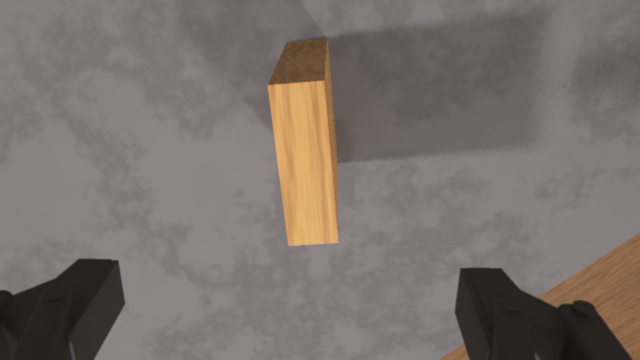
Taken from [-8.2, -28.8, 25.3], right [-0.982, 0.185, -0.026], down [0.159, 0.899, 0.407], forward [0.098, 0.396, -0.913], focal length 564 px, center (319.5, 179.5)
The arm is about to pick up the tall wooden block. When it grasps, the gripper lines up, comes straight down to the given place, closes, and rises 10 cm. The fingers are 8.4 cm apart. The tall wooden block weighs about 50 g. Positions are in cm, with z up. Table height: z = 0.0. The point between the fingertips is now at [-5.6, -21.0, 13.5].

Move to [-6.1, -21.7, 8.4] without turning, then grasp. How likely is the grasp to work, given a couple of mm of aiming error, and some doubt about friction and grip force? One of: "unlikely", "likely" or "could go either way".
unlikely
